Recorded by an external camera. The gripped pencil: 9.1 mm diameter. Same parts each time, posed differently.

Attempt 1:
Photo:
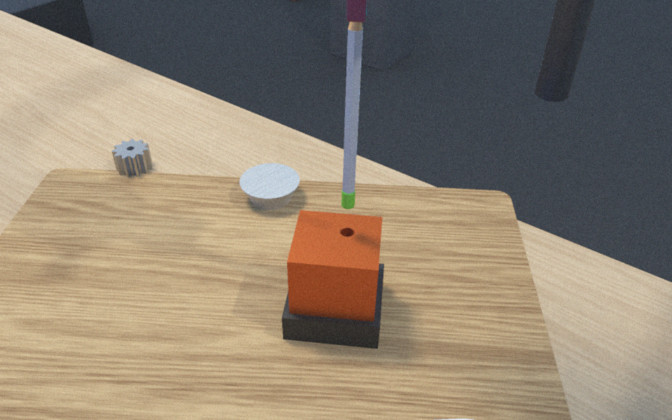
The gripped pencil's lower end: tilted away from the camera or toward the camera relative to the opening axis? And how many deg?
0 degrees

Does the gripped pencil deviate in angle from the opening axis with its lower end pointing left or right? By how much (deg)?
0 degrees

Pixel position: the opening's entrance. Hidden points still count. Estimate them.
(347, 231)

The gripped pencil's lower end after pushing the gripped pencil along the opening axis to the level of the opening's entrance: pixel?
(346, 231)

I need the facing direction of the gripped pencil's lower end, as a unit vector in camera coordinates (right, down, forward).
[-0.02, 0.78, 0.63]

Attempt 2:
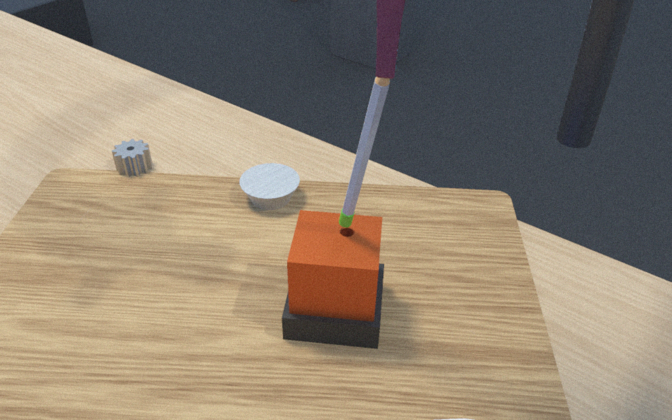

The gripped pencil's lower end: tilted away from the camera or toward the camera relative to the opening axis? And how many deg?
away, 11 degrees

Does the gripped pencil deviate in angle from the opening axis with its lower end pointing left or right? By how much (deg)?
left, 8 degrees

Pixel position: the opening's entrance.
(347, 231)

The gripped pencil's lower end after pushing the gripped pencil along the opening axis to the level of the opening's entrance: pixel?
(344, 231)

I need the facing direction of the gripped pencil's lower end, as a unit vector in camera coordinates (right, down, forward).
[-0.15, 0.63, 0.77]

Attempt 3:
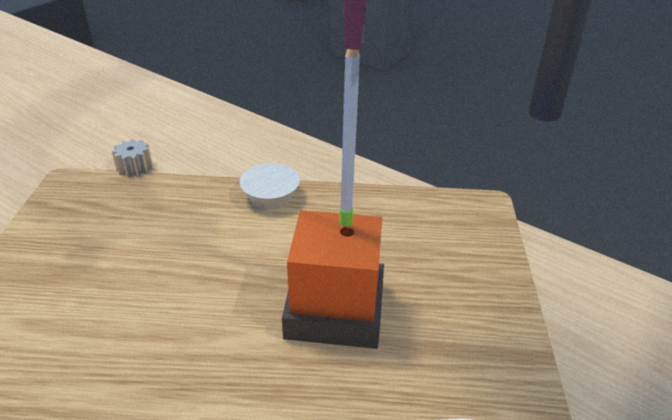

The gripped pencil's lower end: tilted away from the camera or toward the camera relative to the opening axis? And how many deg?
toward, 2 degrees

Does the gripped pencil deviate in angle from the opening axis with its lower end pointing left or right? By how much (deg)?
0 degrees

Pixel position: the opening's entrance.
(347, 231)

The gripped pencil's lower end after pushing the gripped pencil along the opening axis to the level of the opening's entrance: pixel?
(345, 228)

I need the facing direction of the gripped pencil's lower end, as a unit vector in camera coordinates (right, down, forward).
[-0.02, 0.79, 0.61]

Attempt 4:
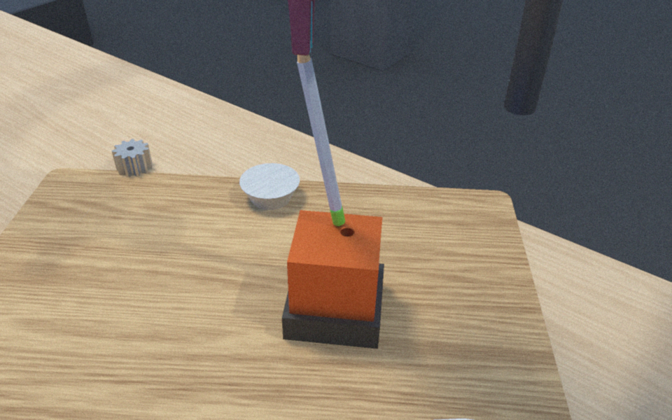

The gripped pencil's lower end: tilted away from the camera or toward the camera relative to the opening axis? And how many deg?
toward, 1 degree

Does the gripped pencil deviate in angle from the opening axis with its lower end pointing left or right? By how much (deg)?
right, 11 degrees

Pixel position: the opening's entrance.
(347, 231)

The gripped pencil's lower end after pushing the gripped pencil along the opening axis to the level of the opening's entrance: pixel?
(339, 224)

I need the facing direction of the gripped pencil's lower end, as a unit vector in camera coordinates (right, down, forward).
[0.17, 0.78, 0.61]

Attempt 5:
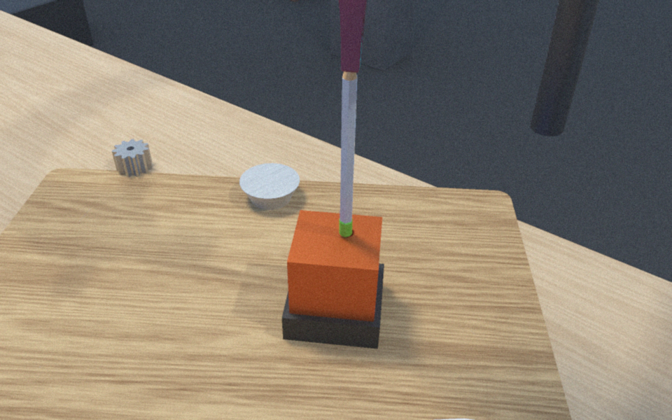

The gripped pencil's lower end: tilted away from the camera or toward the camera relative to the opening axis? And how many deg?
away, 5 degrees

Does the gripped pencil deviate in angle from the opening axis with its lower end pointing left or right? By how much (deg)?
0 degrees

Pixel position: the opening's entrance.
(347, 231)

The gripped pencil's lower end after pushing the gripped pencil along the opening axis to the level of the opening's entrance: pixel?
(345, 234)

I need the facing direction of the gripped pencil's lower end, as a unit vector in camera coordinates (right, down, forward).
[-0.01, 0.72, 0.69]

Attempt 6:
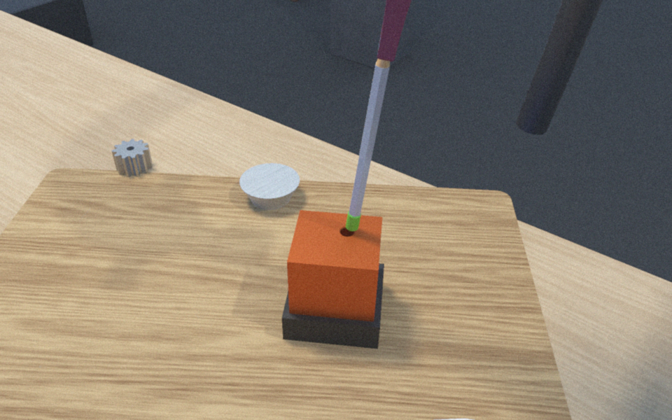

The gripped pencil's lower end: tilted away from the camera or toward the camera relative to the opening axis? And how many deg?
0 degrees

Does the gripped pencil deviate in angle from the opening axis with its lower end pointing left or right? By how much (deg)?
left, 6 degrees

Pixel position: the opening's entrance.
(347, 231)

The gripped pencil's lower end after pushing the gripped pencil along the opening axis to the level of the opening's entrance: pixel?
(351, 230)

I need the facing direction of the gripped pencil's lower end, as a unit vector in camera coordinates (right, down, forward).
[-0.12, 0.76, 0.63]

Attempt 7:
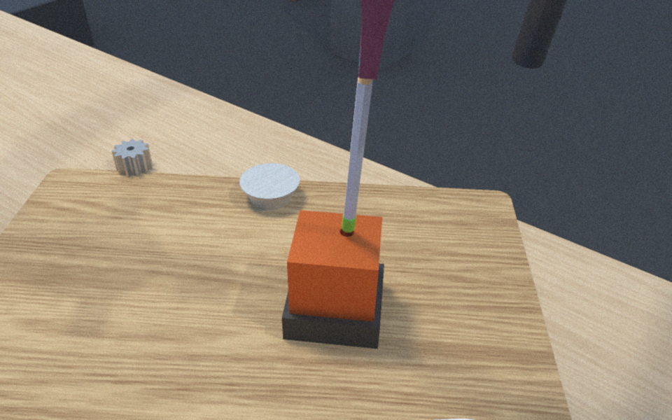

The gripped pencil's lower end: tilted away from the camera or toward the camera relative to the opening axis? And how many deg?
away, 9 degrees

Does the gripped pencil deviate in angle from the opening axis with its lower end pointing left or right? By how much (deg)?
left, 3 degrees

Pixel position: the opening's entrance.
(347, 231)

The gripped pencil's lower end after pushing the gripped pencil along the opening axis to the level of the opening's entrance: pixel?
(347, 234)

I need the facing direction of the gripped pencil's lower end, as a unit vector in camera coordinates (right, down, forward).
[-0.06, 0.66, 0.75]

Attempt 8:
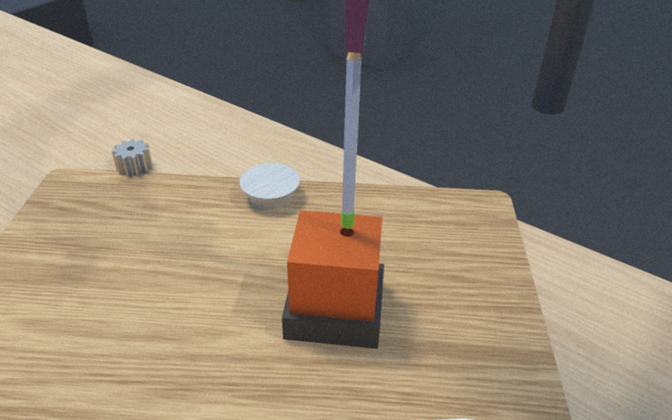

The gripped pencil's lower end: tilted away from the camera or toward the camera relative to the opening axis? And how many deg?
0 degrees

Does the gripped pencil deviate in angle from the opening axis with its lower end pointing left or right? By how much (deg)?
0 degrees

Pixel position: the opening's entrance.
(347, 231)

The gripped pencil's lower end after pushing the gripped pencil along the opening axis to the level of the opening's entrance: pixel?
(347, 231)

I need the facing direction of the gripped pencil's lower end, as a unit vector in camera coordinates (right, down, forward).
[-0.02, 0.78, 0.63]
